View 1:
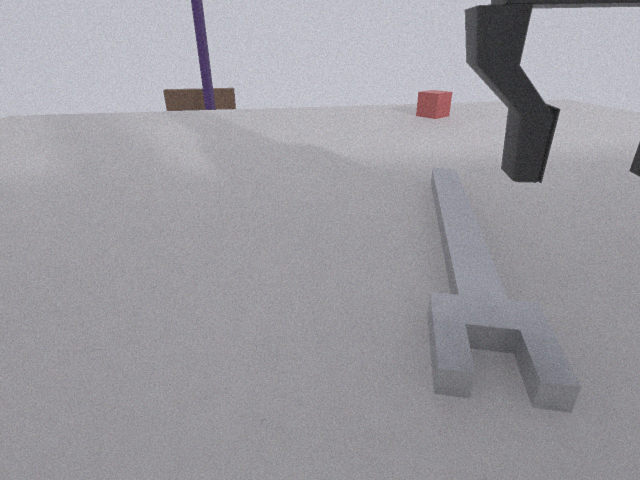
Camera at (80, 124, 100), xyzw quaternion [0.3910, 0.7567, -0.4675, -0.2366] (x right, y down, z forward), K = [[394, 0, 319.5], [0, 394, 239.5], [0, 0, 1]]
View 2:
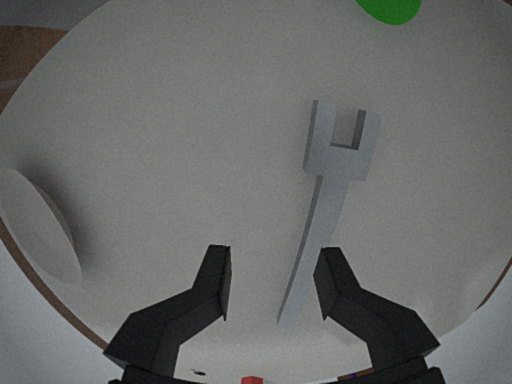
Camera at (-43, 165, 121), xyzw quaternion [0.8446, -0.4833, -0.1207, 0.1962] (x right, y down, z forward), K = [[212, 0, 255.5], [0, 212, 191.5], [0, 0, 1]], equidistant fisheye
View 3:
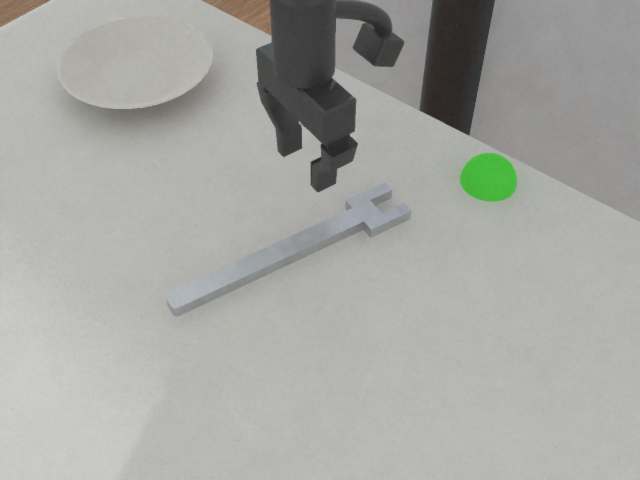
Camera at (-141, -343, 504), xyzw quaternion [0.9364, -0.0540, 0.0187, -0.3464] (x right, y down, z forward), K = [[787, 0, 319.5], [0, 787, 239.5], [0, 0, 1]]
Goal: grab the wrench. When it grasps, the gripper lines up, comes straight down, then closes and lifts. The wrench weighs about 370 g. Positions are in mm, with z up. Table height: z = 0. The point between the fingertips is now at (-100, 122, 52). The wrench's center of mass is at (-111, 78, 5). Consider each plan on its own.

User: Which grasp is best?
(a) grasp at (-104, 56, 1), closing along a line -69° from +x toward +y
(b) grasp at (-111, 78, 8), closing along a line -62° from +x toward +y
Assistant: (b)
